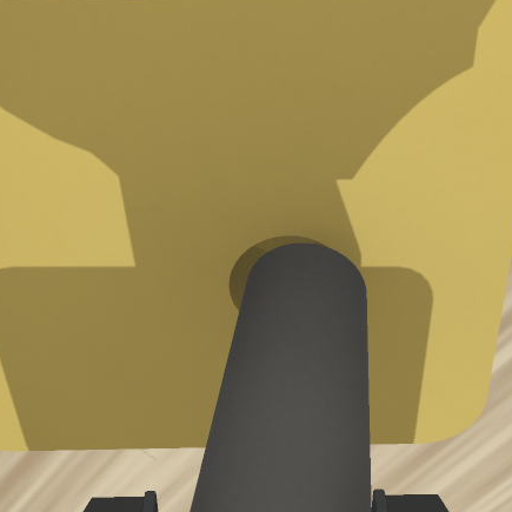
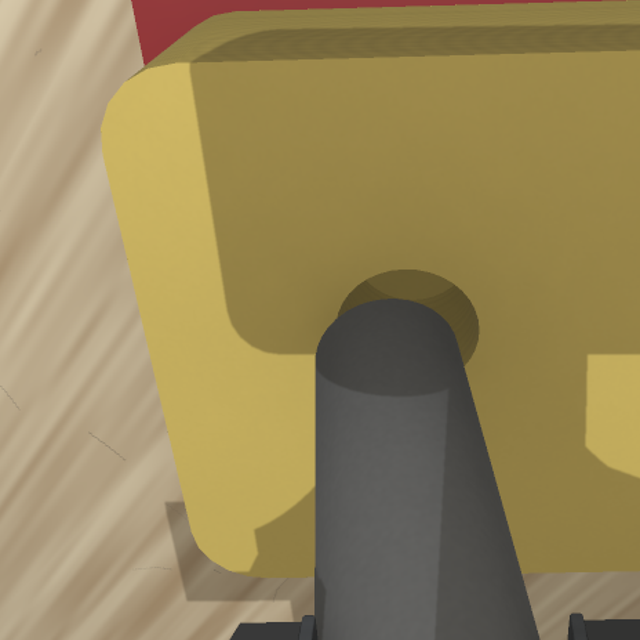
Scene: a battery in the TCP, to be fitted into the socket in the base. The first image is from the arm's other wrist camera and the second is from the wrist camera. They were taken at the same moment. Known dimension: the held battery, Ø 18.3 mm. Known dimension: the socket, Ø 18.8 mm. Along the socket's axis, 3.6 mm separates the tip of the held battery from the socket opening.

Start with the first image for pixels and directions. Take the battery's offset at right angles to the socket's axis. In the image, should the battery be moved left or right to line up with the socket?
Left
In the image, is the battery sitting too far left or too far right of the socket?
Right
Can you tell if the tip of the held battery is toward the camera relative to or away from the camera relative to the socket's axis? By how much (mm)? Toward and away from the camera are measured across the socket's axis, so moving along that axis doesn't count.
1.3 mm toward
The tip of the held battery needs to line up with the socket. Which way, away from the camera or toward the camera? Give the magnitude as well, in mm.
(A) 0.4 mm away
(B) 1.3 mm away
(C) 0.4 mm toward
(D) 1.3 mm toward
B
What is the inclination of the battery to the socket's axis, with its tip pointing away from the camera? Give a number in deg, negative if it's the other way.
1
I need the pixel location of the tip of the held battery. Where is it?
(305,292)
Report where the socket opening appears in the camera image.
(288,285)
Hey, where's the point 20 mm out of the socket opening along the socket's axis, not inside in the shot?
(294,380)
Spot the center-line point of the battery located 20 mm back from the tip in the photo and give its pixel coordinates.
(294,390)
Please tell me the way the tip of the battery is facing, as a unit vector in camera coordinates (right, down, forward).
[0.14, -0.44, 0.89]
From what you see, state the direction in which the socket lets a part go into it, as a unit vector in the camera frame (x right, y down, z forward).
[0.00, -0.45, 0.90]
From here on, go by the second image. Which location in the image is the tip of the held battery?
(387,358)
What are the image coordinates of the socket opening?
(407,331)
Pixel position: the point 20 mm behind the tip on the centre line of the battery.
(403,473)
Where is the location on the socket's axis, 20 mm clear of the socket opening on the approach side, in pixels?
(402,438)
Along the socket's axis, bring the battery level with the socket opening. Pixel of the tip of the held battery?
(388,341)
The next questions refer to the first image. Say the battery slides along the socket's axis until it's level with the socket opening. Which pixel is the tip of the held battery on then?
(304,277)
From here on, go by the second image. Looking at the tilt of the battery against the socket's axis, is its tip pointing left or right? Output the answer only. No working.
Left
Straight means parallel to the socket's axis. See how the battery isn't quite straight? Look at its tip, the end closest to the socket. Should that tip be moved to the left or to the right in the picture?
Right
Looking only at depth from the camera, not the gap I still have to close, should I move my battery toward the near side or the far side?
Toward the near side.
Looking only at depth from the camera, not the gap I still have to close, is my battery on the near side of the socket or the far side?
It's on the far side.
